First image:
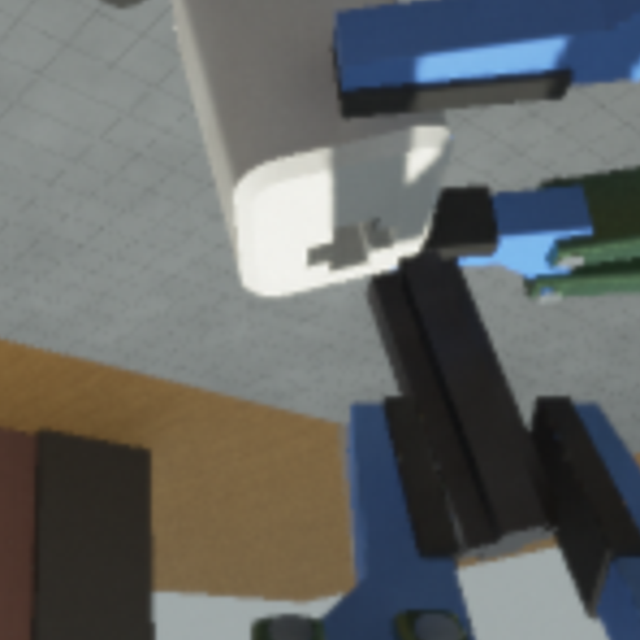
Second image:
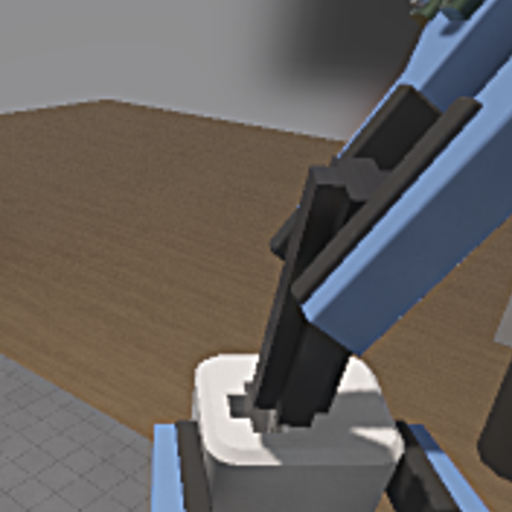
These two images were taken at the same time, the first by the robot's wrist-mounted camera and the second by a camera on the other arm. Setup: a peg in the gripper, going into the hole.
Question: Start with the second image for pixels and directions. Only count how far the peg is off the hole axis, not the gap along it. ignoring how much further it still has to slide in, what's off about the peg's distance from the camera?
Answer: it's too close

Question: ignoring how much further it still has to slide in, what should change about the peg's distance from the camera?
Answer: make it farther

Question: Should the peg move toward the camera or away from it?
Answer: away

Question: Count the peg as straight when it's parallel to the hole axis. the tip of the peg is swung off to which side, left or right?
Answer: left

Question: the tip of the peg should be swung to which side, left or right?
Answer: right

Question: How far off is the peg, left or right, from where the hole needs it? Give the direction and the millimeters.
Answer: 4.1 mm right
